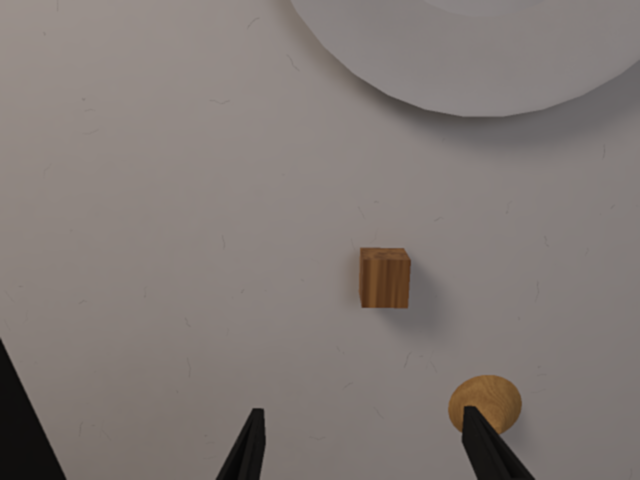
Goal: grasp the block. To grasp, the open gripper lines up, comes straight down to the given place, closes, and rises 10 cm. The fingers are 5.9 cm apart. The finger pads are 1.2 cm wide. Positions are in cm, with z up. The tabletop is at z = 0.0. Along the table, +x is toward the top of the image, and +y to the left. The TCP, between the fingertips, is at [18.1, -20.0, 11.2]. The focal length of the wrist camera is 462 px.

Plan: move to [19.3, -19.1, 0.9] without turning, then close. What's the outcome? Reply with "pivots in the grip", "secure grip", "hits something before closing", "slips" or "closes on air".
hits something before closing
